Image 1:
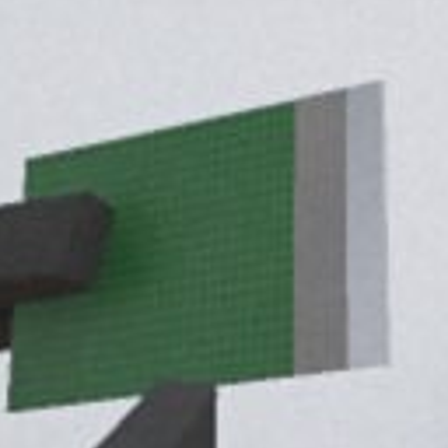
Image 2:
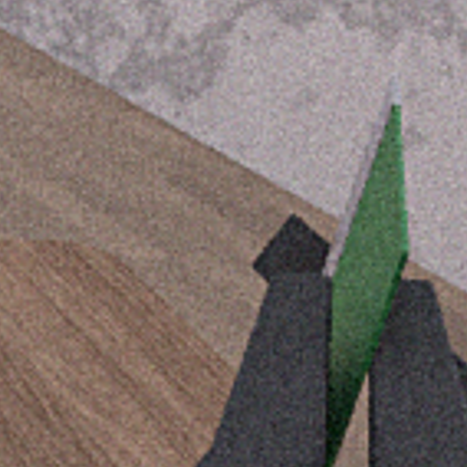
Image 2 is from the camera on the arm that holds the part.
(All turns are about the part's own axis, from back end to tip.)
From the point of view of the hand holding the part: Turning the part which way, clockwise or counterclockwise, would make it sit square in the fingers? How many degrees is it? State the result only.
17 degrees counterclockwise
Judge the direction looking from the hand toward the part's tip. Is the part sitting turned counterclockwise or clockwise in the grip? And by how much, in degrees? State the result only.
17 degrees clockwise
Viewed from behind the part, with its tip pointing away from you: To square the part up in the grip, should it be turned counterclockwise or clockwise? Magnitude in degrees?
17 degrees counterclockwise
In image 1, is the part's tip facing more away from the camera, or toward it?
Toward
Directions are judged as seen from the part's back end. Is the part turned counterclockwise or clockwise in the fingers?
Clockwise
